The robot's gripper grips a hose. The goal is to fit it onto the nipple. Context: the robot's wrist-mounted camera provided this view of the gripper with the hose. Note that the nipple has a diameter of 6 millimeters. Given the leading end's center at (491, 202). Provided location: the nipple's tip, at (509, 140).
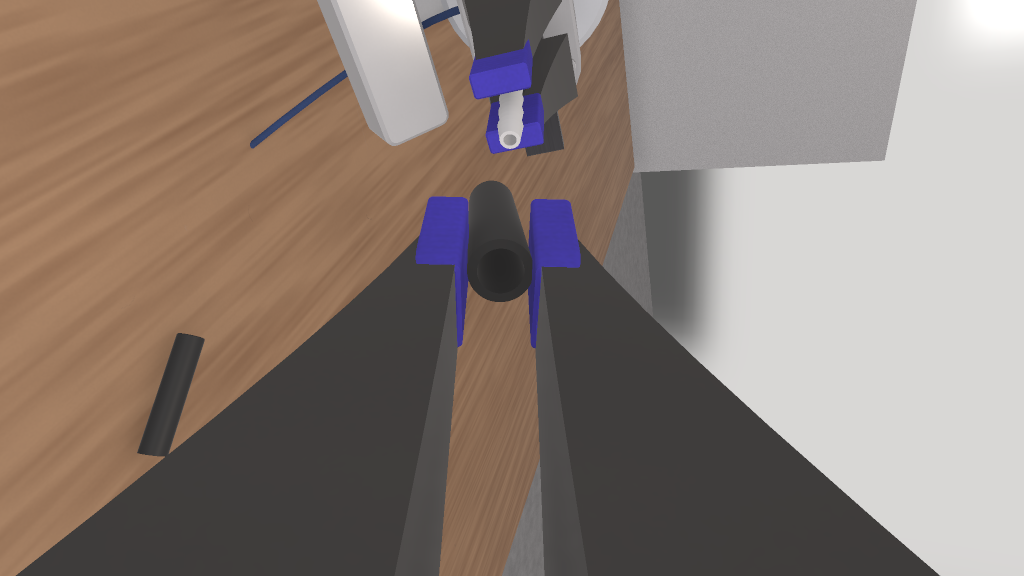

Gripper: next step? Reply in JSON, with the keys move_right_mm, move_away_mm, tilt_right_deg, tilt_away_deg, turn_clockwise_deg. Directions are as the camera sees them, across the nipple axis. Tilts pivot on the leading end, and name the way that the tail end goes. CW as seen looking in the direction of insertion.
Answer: {"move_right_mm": 3.4, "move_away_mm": -1.3, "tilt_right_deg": -3, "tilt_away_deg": 27, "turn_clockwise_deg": 0}
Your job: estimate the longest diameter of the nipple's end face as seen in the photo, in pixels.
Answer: 21
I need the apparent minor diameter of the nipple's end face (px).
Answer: 18
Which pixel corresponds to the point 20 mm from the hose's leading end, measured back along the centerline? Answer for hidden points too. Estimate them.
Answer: (495, 229)
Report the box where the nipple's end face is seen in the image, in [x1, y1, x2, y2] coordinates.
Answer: [499, 131, 520, 148]
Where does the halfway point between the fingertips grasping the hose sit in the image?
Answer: (498, 236)
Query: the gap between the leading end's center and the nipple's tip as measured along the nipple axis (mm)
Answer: 20.4
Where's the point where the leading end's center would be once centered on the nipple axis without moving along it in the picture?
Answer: (508, 198)
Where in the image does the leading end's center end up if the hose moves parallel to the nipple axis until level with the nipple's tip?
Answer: (494, 144)
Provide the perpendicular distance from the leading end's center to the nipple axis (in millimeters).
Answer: 3.6
